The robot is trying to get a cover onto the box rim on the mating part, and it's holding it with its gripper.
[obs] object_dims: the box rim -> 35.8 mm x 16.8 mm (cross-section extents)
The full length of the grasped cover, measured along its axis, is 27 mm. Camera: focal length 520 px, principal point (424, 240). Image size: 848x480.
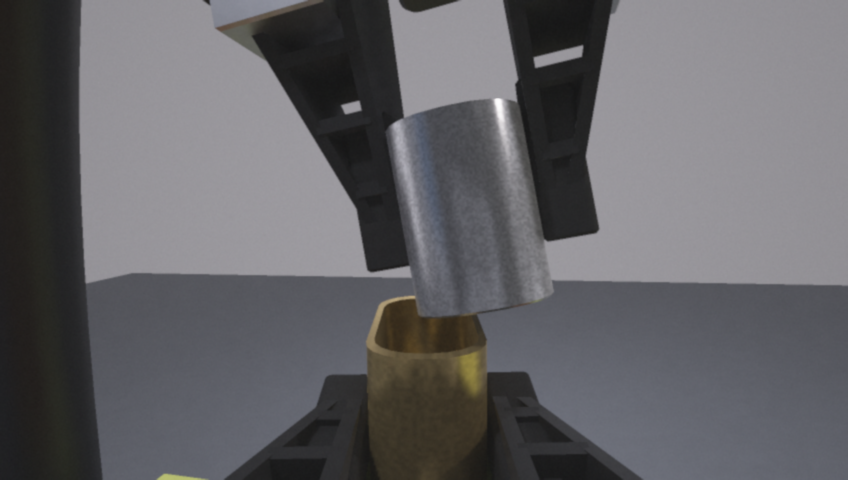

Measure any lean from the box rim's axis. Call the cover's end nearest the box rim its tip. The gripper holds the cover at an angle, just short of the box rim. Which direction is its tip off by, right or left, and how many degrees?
Right, 10 degrees

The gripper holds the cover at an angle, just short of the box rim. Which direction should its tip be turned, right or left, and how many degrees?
Left, 10 degrees

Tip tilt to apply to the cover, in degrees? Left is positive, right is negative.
+10°

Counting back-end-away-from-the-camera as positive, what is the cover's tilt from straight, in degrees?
7 degrees

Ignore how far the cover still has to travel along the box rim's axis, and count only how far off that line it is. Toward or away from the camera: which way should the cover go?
Toward the camera

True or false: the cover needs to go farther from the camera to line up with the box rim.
False

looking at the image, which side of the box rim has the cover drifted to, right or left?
right
